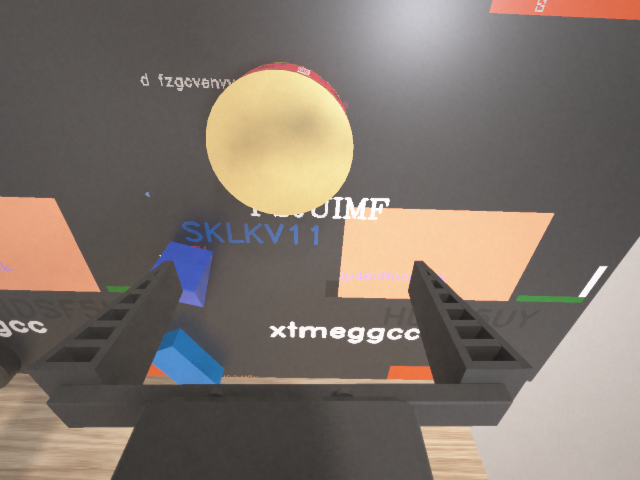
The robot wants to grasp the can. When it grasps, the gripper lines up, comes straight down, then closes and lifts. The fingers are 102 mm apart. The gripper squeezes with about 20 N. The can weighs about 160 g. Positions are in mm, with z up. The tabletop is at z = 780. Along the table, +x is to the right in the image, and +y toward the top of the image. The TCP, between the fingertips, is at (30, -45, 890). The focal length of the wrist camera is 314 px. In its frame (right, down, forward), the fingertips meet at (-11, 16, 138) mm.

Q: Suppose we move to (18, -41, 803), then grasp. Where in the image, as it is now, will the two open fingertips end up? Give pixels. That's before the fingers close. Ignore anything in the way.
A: (206, 183) and (362, 183)

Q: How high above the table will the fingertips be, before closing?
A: 23 mm

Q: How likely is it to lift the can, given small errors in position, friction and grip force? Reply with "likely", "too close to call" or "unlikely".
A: too close to call
